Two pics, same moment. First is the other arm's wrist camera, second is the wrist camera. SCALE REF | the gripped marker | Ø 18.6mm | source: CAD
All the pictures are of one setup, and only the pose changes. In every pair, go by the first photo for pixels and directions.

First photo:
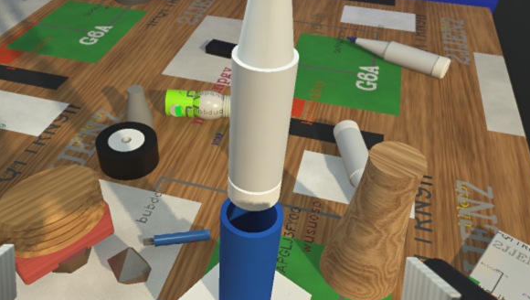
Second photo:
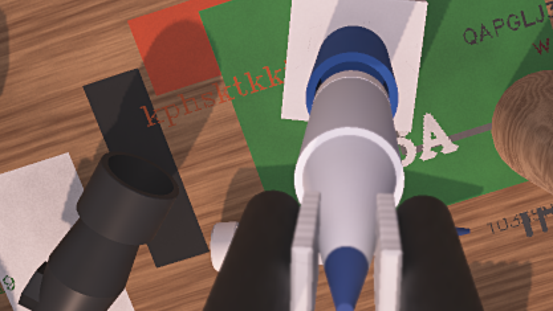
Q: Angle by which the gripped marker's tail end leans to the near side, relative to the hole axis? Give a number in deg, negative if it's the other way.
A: 0
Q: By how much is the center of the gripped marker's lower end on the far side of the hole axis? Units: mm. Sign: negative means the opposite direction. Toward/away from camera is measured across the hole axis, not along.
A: 0.0

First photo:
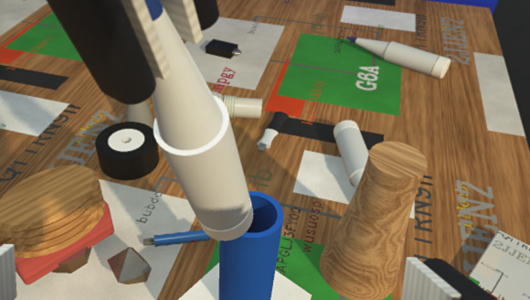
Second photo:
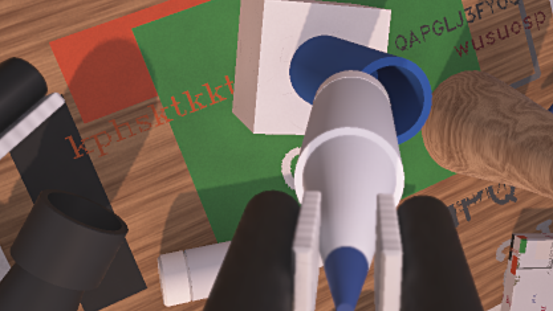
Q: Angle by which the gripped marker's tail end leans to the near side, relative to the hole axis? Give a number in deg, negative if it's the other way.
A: +18
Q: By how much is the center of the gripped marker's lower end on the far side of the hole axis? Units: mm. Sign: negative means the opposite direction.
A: -11.7
